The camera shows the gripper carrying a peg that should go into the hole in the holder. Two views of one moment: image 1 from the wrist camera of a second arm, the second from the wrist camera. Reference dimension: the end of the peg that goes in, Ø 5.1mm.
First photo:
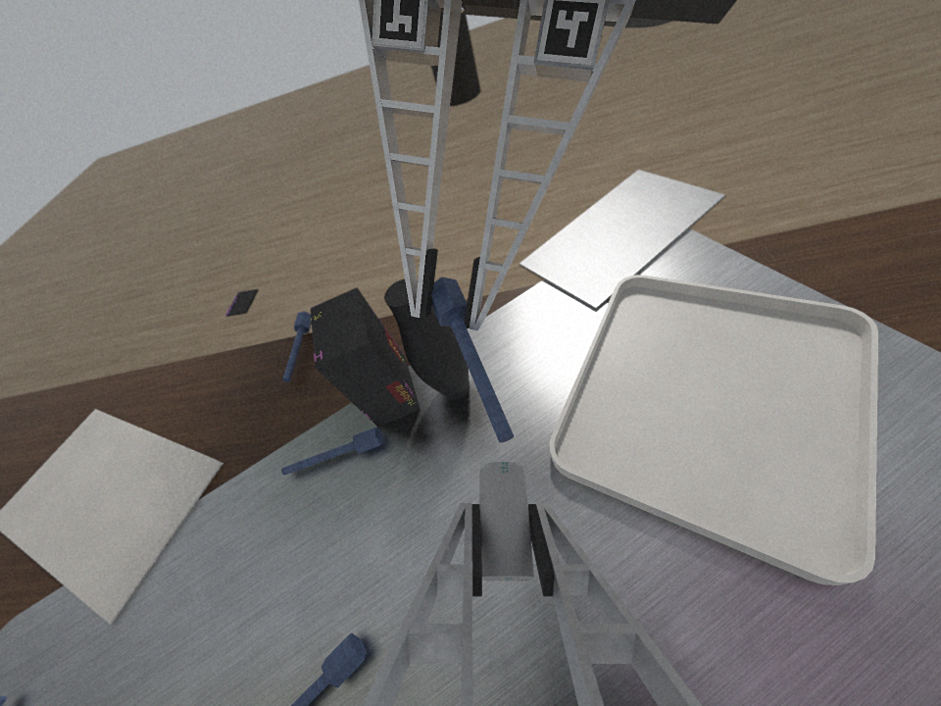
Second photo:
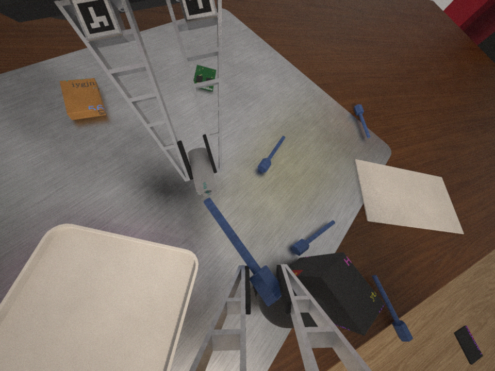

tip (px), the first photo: x=506, y=438
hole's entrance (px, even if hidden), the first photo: x=502, y=468
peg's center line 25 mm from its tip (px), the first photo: x=478, y=373
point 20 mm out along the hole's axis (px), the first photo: x=499, y=410
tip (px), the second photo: x=206, y=200
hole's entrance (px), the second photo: x=207, y=191
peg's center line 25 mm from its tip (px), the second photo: x=229, y=232
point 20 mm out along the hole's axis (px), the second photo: x=215, y=220
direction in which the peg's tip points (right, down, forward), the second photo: [-0.60, -0.74, 0.30]
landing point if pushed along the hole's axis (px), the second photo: x=204, y=189
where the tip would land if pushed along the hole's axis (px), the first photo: x=507, y=462

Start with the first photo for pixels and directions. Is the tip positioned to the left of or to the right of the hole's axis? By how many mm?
1.9 mm right

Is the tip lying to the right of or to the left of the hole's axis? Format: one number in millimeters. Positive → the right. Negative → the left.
1.9

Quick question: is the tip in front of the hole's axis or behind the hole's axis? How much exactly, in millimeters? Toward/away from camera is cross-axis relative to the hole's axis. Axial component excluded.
5.7 mm in front

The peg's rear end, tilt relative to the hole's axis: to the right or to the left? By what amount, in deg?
19° left

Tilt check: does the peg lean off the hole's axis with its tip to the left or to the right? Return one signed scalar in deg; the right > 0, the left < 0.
19

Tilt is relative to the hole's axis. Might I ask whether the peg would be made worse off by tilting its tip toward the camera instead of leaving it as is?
No

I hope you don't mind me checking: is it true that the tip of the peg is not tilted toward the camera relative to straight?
Yes

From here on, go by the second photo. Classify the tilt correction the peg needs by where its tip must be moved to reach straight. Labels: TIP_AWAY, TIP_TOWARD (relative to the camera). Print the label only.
TIP_TOWARD

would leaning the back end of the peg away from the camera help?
yes

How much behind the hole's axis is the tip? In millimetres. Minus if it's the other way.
-5.7
